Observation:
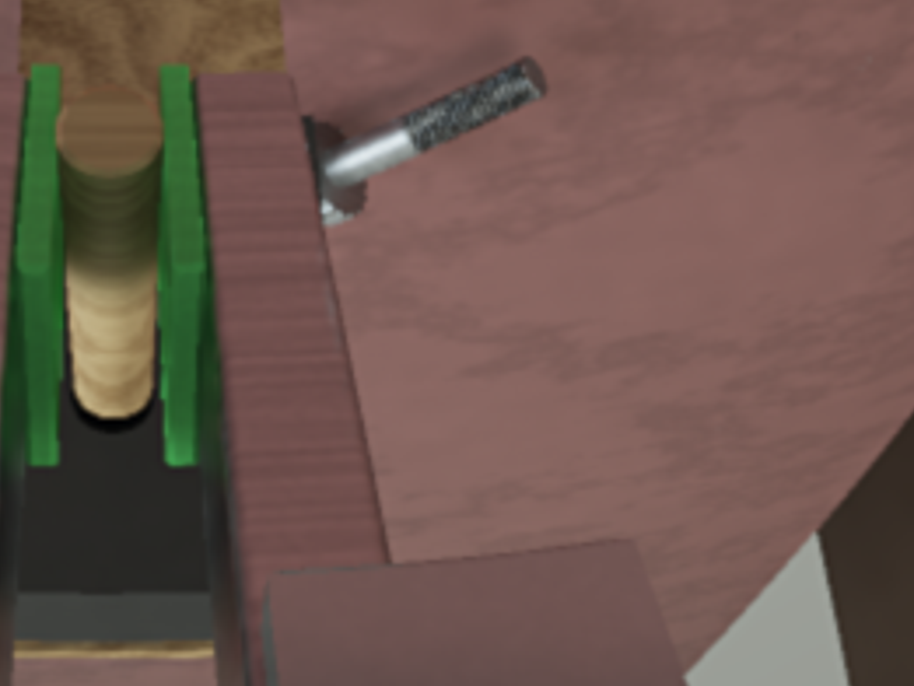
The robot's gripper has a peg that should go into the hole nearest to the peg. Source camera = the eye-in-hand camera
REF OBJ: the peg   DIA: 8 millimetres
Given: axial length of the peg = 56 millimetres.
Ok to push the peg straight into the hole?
Yes. It's lined up and straight, so slide it straight in.
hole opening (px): [112, 395]
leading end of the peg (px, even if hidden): [113, 384]
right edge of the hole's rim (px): [154, 395]
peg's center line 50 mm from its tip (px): [109, 168]
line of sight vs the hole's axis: 19 degrees
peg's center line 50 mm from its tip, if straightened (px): [113, 168]
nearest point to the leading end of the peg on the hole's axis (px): [112, 385]
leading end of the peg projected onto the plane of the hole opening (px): [113, 394]
